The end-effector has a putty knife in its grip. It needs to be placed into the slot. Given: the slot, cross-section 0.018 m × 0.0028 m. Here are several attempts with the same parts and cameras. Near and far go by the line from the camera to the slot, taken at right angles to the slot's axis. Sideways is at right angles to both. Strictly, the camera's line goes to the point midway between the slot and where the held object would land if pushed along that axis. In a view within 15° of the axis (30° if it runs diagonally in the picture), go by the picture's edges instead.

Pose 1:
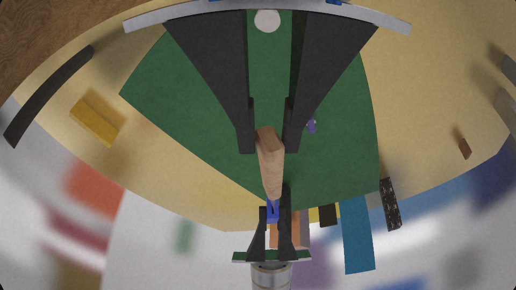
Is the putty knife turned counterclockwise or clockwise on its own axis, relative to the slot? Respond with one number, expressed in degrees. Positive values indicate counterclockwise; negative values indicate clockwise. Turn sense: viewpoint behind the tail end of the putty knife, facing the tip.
+19

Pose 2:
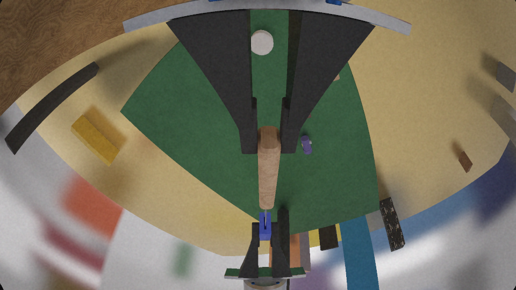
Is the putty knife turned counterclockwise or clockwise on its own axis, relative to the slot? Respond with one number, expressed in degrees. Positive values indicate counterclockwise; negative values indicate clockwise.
0
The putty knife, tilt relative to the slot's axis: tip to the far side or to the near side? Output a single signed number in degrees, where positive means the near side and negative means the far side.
0

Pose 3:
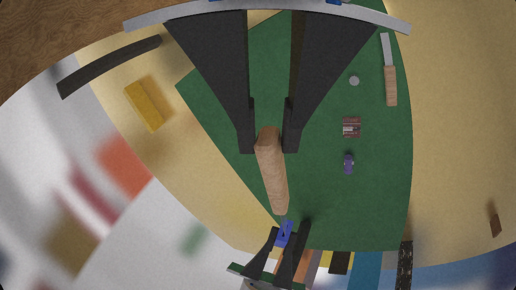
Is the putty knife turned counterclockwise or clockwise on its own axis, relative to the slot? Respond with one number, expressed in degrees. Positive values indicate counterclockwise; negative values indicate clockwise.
+7
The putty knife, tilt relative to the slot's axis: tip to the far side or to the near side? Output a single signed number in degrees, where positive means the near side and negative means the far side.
0

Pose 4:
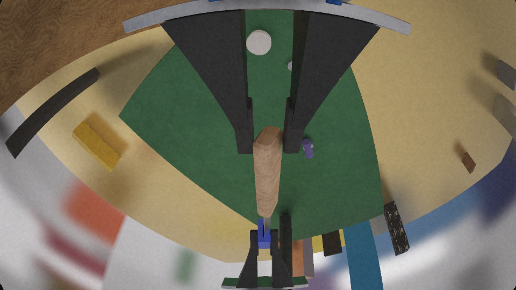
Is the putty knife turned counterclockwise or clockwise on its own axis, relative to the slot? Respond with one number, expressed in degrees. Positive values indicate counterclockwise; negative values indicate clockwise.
-25
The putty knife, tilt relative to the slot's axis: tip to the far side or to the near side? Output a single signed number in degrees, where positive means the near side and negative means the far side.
+5

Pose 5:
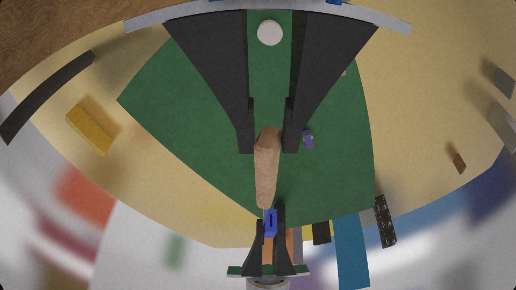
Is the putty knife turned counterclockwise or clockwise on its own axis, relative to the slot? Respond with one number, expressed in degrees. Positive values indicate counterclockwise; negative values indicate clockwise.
-19
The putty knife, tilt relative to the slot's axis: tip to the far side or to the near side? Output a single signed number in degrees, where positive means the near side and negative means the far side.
+2

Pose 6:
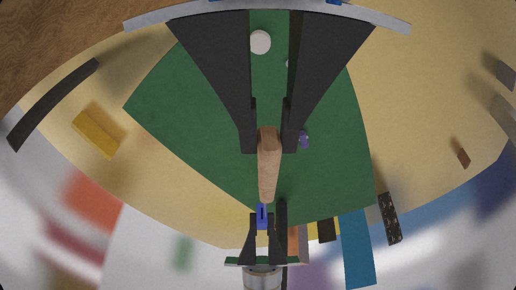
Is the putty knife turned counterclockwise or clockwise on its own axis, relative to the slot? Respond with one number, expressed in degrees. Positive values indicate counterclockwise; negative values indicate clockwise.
+5
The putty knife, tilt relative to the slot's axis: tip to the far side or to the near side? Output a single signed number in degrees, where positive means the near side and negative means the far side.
-3

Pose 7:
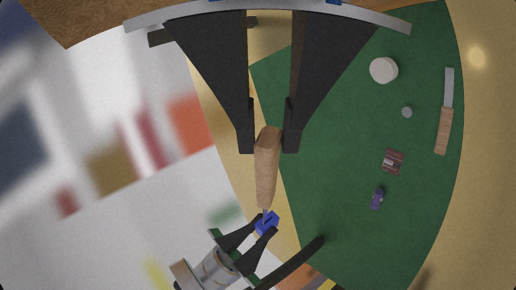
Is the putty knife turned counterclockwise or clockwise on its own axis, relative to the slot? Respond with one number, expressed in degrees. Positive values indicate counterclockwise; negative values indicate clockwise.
+31
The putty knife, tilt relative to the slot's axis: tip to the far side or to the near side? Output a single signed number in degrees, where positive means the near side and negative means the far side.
0

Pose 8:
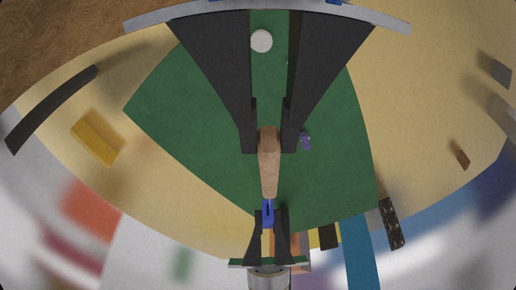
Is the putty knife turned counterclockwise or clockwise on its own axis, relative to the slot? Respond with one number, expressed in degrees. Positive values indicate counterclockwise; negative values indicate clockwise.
-1
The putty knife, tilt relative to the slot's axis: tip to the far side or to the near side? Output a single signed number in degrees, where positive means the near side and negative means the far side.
-10
